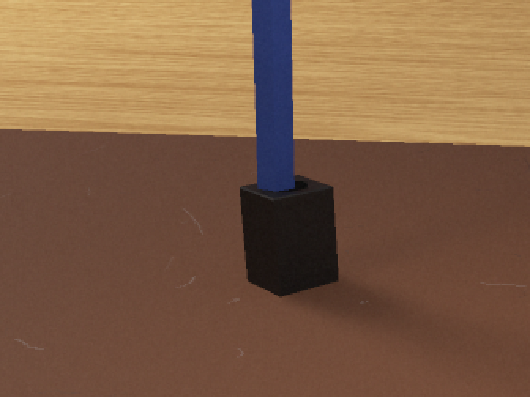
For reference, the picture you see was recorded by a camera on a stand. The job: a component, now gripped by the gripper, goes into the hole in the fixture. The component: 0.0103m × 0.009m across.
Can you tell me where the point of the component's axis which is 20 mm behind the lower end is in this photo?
(273, 105)
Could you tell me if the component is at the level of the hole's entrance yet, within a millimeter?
Yes
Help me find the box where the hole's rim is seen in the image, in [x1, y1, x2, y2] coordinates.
[264, 180, 307, 192]
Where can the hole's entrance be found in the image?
(286, 186)
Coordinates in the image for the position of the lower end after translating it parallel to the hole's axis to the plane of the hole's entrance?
(276, 187)
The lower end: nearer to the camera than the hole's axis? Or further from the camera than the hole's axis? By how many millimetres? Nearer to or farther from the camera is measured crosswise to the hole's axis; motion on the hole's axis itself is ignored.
0.5 mm nearer
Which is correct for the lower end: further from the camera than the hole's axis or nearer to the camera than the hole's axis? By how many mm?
0.5 mm nearer
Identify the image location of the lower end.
(276, 185)
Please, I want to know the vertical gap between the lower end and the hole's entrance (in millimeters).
0.4
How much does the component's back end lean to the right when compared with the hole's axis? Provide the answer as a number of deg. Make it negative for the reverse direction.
2.7
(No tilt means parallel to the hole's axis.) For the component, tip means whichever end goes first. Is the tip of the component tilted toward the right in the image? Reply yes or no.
no
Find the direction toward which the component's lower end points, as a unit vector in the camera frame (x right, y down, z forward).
[-0.04, 0.93, 0.37]
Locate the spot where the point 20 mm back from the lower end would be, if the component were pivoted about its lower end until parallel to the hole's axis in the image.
(269, 105)
